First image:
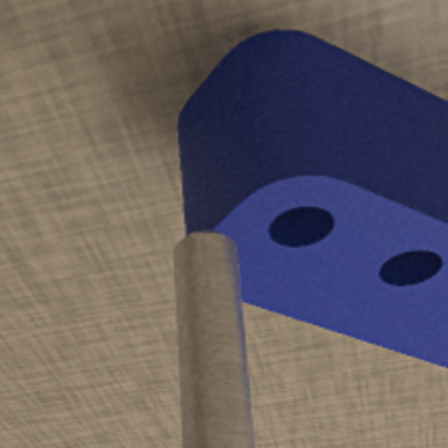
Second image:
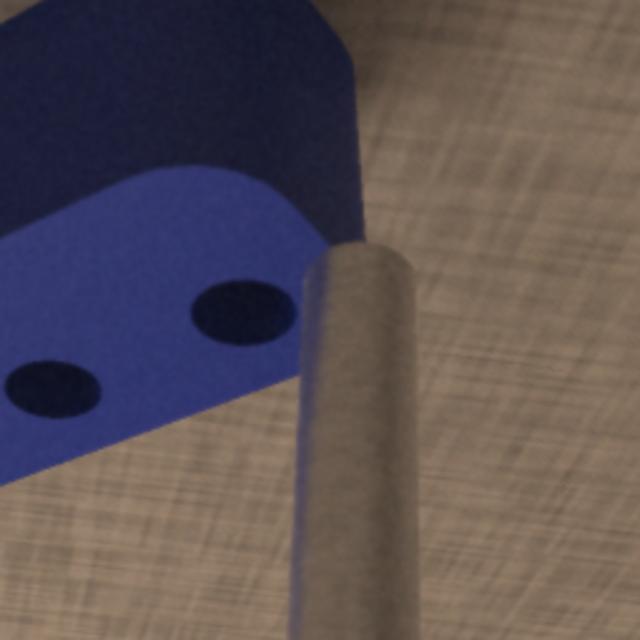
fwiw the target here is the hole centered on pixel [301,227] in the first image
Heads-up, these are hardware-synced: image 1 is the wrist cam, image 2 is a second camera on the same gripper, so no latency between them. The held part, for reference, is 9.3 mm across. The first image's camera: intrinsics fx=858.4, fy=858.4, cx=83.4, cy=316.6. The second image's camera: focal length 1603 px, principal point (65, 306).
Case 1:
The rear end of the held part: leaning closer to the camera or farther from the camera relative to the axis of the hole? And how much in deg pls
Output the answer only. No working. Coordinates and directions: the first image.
Farther, 4.3°

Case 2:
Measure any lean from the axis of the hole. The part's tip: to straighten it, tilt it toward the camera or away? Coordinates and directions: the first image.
Away, by 4.3°.

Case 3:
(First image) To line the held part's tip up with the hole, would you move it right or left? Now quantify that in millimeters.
Right, 14.3 mm

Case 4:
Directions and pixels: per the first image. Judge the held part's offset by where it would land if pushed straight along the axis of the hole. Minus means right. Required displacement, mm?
-14.3 mm

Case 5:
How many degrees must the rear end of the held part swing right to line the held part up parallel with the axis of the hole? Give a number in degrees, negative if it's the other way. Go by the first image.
1.3

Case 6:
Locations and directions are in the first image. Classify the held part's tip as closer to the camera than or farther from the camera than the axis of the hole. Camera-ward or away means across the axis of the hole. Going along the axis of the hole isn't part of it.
Closer

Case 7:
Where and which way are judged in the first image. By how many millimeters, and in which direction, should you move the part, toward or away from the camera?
6.2 mm away from the camera
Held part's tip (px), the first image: (204, 243)
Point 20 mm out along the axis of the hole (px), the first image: (320, 340)
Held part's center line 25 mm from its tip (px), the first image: (215, 402)
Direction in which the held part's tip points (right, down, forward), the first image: [0.01, -0.88, 0.48]
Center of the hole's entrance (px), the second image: (243, 313)
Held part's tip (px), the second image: (360, 270)
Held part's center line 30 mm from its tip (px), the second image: (354, 573)
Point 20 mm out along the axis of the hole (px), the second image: (244, 496)
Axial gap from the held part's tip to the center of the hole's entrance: 5.1 mm
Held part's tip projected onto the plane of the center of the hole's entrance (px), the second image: (357, 225)
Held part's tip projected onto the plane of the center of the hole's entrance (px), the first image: (201, 216)

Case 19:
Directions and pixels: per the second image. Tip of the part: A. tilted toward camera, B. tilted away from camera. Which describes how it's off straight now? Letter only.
B

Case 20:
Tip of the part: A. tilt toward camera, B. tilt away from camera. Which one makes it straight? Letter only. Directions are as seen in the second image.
A
